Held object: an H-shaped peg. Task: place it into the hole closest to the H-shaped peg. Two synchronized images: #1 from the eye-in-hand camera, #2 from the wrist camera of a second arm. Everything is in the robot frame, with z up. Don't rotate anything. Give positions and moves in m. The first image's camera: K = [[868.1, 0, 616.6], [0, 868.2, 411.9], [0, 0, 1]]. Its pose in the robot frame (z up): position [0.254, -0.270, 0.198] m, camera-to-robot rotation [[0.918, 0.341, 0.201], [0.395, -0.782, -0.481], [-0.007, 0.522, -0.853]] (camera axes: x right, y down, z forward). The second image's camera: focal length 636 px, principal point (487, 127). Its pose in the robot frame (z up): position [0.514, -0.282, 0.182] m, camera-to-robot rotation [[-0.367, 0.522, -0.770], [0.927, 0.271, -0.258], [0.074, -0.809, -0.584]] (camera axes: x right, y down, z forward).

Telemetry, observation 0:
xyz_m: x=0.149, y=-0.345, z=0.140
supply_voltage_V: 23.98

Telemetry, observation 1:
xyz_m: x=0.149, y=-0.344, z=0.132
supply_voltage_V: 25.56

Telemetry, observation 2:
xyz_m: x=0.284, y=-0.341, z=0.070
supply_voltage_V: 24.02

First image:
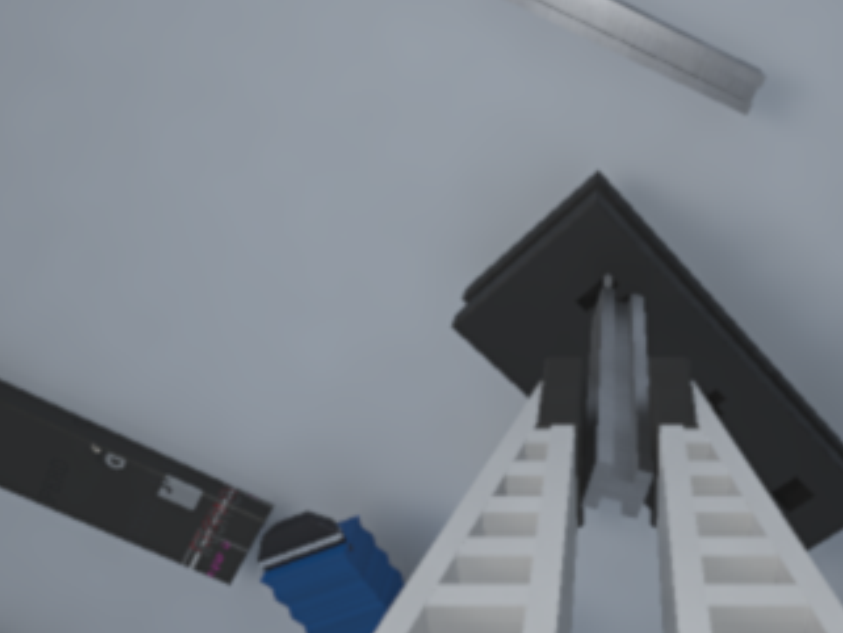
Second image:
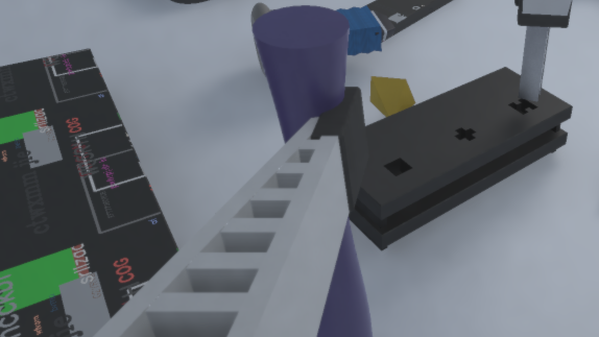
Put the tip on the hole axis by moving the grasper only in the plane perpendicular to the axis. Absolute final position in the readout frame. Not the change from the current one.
x=0.283, y=-0.344, z=0.070
